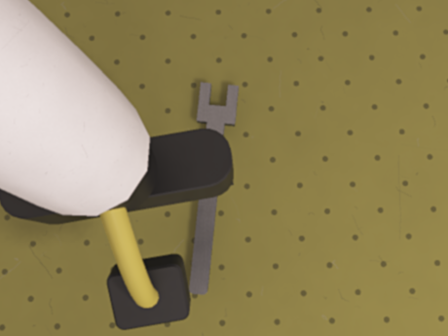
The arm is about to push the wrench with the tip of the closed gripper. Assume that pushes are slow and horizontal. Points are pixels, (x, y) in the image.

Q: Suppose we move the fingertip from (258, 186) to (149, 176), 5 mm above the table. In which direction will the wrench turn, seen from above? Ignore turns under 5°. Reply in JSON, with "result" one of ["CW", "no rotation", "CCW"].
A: {"result": "CW"}
